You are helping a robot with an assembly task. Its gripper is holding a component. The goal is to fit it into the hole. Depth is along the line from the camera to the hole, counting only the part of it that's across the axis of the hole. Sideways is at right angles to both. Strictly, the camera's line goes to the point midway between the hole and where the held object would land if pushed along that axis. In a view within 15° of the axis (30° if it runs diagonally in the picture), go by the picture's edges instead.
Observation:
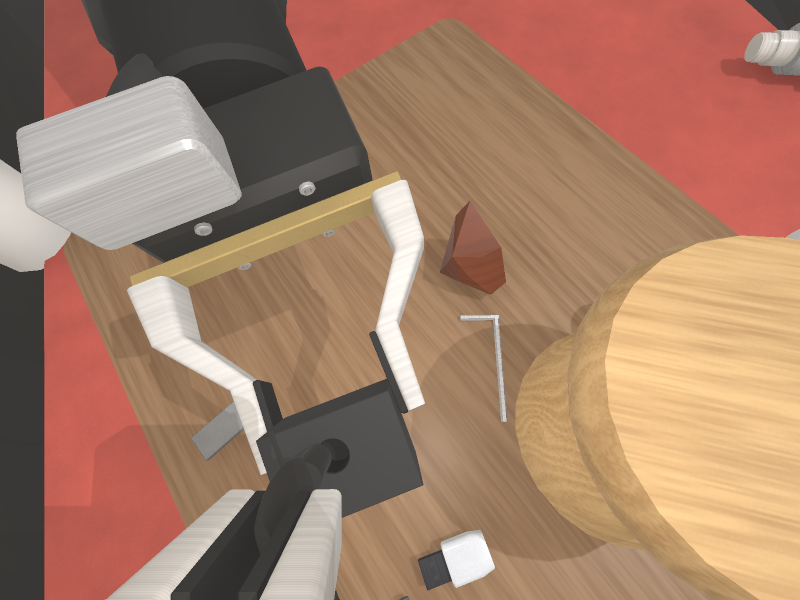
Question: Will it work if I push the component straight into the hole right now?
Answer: No. Tilt the component's tail end 4 deg toward the camera, pivoting on its tip. Move the component 3.1 mm right and 1.8 mm toward the camera. Then guide it straight in.
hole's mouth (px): (332,456)
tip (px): (317,457)
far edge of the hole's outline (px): (324,471)
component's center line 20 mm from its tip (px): (294,495)

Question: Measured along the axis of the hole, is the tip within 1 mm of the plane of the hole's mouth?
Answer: yes
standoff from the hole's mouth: 0.4 mm
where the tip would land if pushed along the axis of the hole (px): (317,457)
